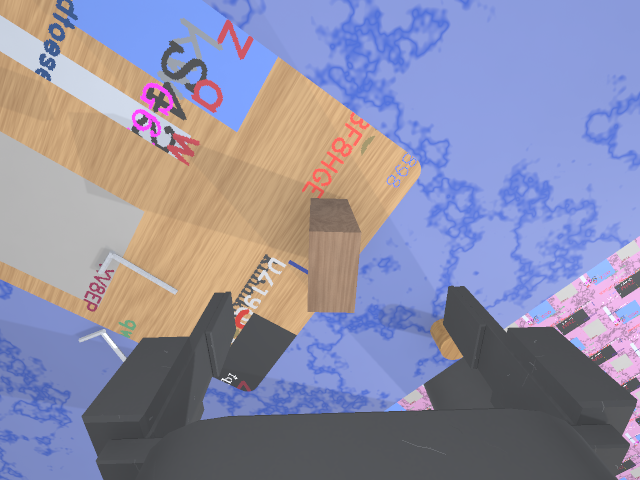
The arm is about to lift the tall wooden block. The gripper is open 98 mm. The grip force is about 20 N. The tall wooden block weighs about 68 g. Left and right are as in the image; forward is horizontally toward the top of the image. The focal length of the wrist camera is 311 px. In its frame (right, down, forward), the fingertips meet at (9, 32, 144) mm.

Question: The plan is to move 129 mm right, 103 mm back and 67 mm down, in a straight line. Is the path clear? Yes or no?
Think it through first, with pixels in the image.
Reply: Path of the gripper's tip: (339, 307) to (492, 369)
Height above the table: 114 mm to 46 mm
Nothing is in the way.
Answer: Yes
